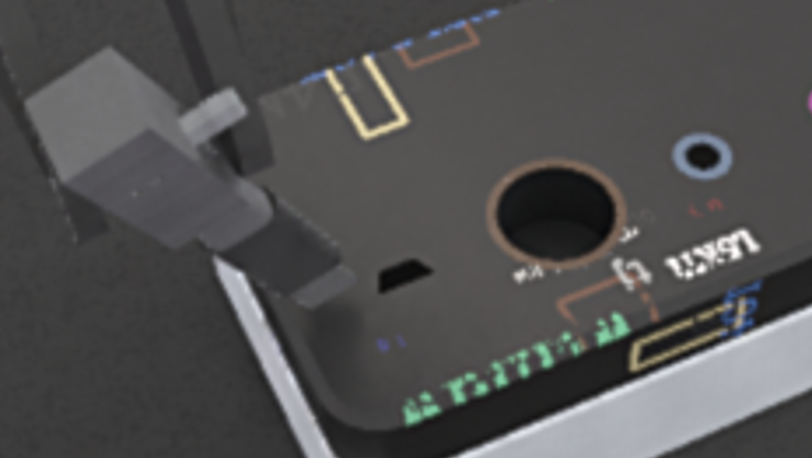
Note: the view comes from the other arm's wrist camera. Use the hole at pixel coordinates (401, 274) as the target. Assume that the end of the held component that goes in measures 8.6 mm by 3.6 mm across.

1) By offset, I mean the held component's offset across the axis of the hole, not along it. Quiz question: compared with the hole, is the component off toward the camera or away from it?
Toward it
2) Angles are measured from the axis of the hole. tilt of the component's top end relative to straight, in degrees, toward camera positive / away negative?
+22°
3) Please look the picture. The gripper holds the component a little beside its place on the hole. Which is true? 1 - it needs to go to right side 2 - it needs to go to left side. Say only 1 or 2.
1
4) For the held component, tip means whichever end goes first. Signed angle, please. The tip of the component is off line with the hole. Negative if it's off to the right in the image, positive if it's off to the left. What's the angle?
-13°
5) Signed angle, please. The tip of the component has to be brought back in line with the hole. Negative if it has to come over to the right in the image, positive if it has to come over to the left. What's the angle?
13°
